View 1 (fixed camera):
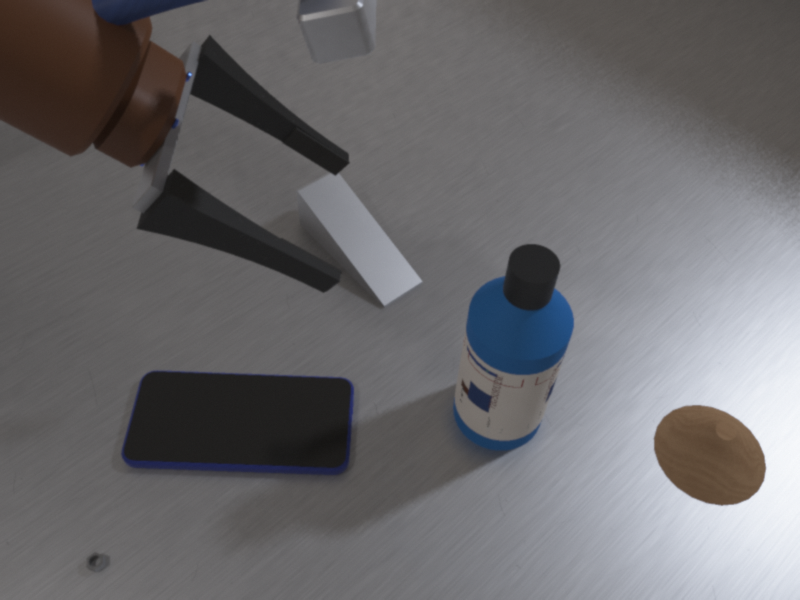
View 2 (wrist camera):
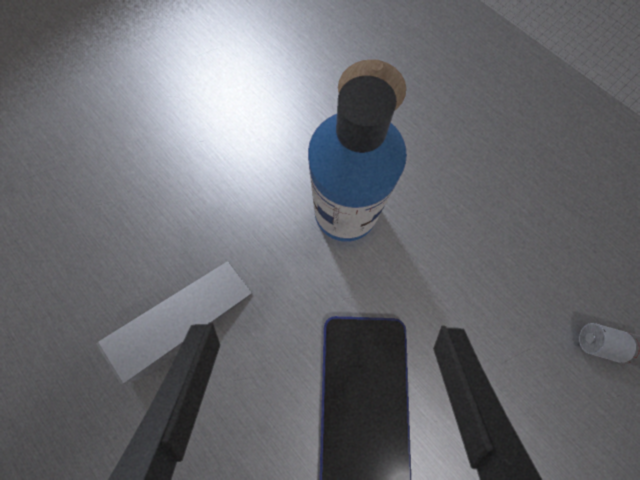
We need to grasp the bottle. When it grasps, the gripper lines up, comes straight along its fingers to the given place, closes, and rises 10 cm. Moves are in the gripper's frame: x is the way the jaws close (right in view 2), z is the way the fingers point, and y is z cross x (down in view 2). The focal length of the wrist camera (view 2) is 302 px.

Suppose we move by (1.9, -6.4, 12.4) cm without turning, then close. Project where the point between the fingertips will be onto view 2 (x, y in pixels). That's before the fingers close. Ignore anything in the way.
(361, 79)

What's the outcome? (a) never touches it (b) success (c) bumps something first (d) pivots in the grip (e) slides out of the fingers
b

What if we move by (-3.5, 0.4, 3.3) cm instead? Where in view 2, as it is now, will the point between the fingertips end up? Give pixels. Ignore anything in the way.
(250, 279)

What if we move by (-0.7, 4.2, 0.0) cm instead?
(310, 393)

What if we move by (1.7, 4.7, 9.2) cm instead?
(351, 265)

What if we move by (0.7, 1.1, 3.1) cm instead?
(340, 293)

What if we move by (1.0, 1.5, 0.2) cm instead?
(351, 354)

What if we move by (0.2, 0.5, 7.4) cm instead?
(330, 231)

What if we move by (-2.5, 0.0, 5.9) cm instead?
(278, 238)

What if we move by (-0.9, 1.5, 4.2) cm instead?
(308, 282)
